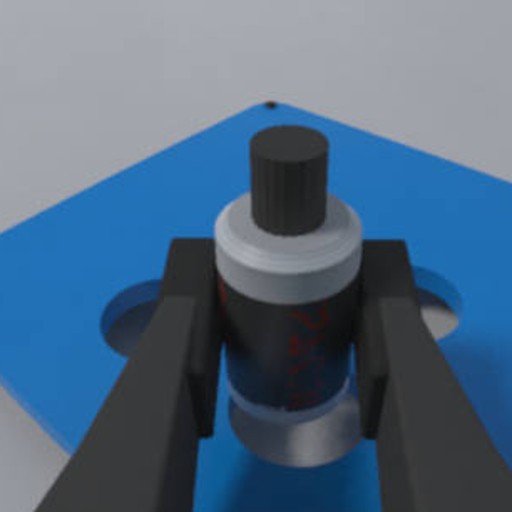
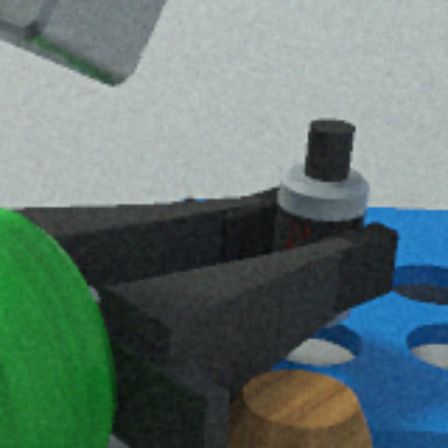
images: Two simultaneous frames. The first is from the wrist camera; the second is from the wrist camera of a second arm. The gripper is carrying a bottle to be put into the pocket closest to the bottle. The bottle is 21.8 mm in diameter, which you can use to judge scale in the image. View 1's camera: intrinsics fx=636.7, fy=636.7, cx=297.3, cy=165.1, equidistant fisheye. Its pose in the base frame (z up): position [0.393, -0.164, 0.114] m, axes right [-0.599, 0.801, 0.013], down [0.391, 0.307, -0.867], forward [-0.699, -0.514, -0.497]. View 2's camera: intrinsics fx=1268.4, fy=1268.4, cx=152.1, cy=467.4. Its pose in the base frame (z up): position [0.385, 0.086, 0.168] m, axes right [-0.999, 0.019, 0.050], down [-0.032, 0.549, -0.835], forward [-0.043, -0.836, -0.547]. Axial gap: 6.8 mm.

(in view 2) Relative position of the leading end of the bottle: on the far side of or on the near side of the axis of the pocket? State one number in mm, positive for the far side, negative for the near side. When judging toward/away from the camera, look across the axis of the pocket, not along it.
1.6
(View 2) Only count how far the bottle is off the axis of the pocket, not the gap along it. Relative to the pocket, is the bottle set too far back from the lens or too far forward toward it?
Too far back from the lens, 1.6 mm.
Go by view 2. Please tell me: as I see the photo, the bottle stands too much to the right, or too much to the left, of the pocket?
Too much to the left
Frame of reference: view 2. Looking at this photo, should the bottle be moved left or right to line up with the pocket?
It should be moved right.
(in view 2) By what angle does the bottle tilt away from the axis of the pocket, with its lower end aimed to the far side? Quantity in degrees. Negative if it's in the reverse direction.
0.0
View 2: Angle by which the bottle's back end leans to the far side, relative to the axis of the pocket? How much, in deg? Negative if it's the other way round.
0.0
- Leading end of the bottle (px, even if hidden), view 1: [287, 384]
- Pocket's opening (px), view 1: [299, 407]
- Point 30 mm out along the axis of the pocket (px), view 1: [302, 289]
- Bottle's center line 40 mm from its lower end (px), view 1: [288, 200]
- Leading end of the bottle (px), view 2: [308, 313]
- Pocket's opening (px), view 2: [310, 340]
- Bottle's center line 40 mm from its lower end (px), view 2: [327, 164]
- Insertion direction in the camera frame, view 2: [-0.05, 0.84, 0.55]
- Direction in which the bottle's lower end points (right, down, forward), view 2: [-0.05, 0.84, 0.55]
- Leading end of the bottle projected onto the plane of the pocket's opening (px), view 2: [305, 336]
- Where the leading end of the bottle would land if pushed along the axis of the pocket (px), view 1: [287, 407]
